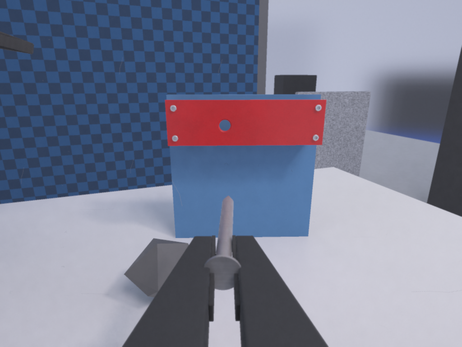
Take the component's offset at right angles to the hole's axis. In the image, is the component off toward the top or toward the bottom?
Bottom
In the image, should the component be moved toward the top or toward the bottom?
Top
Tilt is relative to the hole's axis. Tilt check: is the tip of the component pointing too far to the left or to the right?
right
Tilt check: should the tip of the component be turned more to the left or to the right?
left
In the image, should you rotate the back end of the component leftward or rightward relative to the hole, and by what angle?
Rightward, 3°
